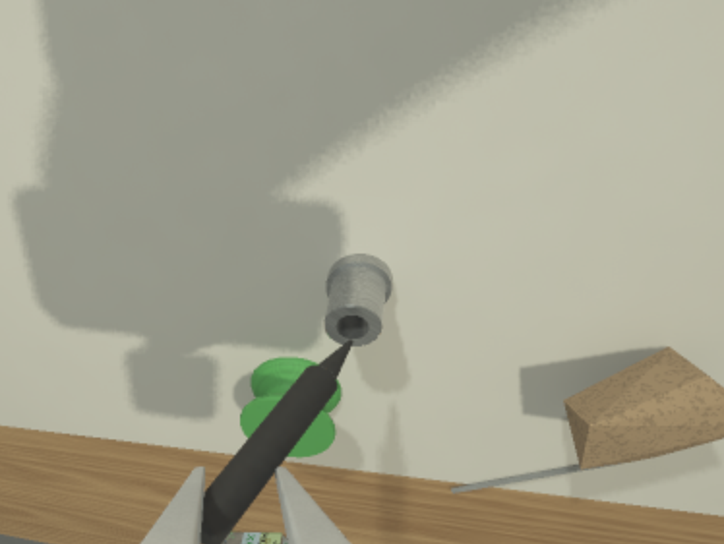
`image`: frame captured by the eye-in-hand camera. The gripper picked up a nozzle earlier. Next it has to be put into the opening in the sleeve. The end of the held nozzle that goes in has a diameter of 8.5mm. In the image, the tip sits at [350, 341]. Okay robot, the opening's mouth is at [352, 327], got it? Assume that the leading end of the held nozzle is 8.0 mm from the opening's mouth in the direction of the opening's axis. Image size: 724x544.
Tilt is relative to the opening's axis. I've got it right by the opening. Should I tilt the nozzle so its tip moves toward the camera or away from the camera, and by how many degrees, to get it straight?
Tip toward the camera, 2°
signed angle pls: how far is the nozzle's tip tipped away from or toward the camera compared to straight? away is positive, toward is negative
+2°
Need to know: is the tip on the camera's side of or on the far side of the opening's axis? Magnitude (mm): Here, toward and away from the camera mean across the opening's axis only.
Camera's side, 1.1 mm
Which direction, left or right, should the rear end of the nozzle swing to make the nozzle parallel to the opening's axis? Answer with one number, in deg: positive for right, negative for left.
21
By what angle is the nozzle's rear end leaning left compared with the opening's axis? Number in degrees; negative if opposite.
21
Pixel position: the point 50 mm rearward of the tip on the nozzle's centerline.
[269, 445]
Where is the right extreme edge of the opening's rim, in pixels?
[368, 329]
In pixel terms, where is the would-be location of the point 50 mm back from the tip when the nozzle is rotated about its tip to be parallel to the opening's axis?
[332, 469]
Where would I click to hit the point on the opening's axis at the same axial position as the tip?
[350, 343]
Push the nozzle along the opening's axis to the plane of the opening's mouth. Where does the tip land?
[353, 325]
